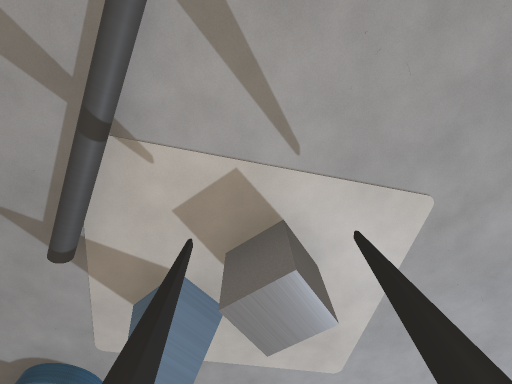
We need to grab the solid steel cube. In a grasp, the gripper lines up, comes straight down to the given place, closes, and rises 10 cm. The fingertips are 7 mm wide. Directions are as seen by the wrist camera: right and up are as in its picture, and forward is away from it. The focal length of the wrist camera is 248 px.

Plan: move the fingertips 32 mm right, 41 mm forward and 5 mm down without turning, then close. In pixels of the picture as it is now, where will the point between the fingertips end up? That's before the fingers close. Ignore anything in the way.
[312, 235]

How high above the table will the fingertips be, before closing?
11 mm

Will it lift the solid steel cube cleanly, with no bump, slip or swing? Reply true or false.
false
